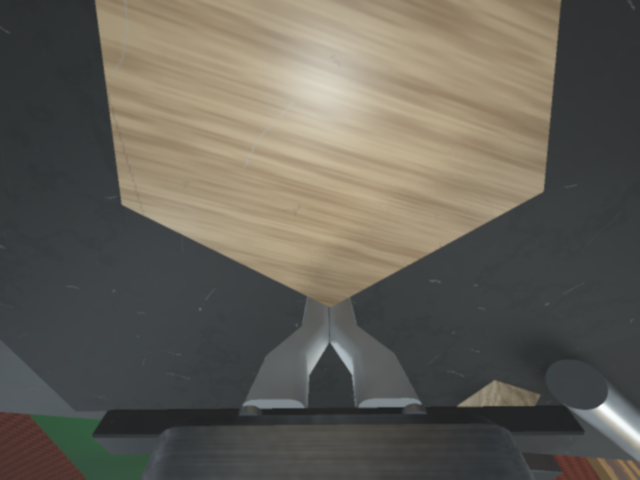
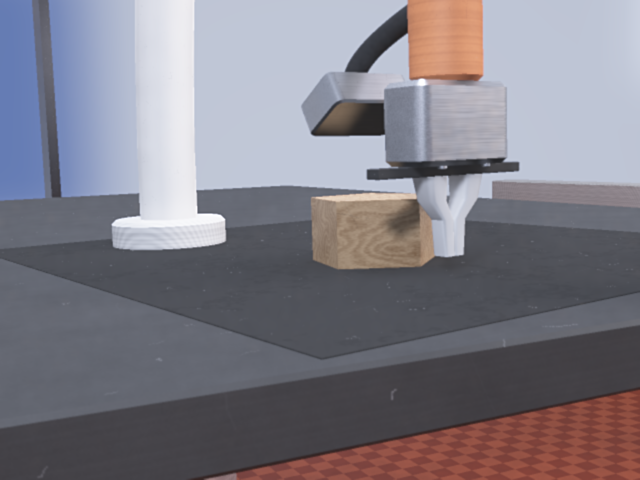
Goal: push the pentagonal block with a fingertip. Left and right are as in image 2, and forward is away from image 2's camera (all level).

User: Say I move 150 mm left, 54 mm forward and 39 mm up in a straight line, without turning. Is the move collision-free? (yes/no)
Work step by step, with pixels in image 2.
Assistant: Path of the gripper's tip: (448, 254) to (197, 189)
Height above the table: 9 mm to 49 mm
After 24 mm, a finger hits the pentagonal block at (417, 198).
Answer: no
